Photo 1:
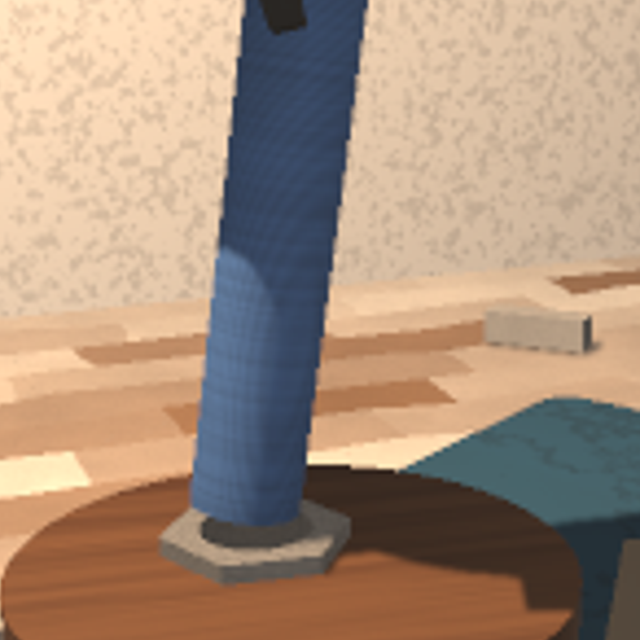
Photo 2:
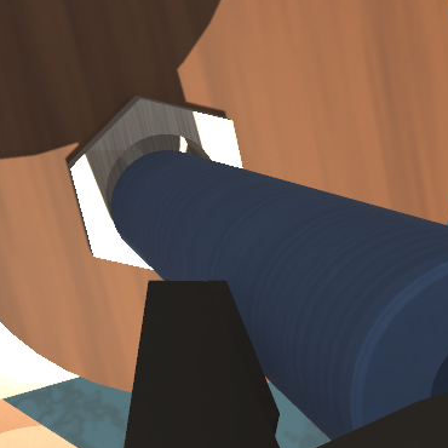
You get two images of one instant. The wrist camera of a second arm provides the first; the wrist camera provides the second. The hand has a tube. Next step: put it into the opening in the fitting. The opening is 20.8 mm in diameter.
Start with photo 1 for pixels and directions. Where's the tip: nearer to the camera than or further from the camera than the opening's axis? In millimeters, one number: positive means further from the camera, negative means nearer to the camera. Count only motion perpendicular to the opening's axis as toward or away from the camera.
0.3

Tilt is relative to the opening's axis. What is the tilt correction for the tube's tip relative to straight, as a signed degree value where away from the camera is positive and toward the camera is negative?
+3°

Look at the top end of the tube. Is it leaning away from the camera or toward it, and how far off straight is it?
Away from the camera, 3 degrees

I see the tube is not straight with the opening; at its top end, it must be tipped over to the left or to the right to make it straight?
It must be tipped to the left.

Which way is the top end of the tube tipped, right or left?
It's tipped right.
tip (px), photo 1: (244, 505)
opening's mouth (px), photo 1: (256, 527)
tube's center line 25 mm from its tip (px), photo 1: (261, 372)
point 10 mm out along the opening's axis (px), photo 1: (254, 476)
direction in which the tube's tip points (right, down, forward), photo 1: [-0.14, 0.94, 0.30]
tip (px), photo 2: (166, 205)
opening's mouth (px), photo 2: (162, 189)
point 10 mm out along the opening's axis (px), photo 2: (175, 203)
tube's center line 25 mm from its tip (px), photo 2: (196, 222)
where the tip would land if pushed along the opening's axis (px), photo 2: (160, 199)
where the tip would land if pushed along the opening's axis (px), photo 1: (245, 527)

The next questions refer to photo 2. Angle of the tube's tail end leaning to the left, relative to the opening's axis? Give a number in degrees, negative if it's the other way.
4

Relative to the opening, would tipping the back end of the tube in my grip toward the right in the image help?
Yes

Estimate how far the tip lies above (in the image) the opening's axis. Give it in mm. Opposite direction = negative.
-1.9

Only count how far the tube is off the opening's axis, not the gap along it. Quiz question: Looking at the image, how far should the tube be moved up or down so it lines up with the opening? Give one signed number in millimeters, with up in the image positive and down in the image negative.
+1.9 mm
